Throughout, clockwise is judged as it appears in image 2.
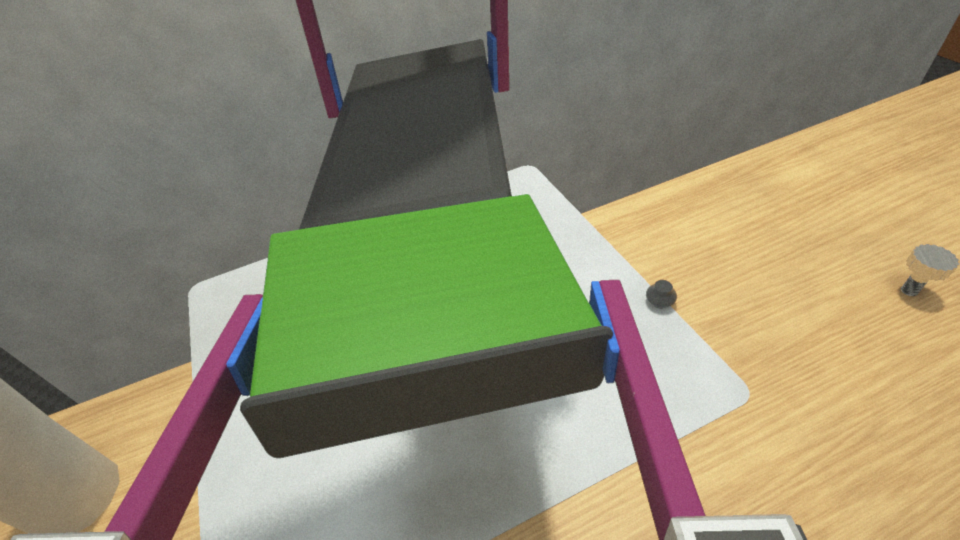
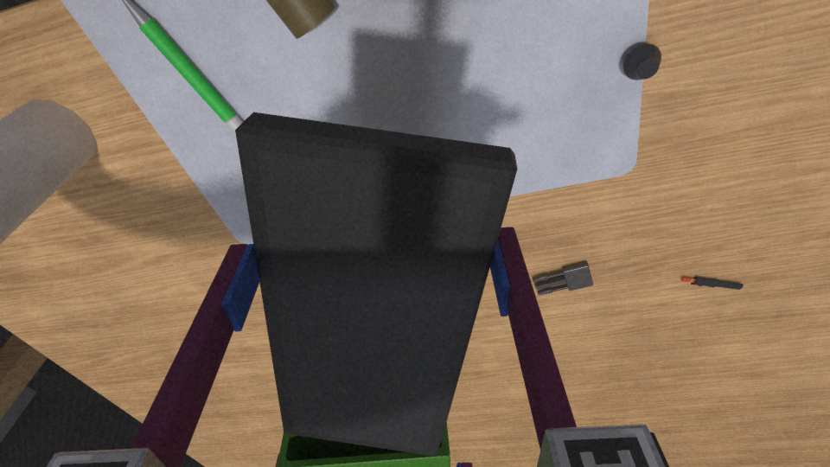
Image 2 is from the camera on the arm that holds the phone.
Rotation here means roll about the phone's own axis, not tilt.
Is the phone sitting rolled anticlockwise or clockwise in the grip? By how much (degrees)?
Clockwise, 6.6°

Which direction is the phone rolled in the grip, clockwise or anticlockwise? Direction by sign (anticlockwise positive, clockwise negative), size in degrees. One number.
-6.6
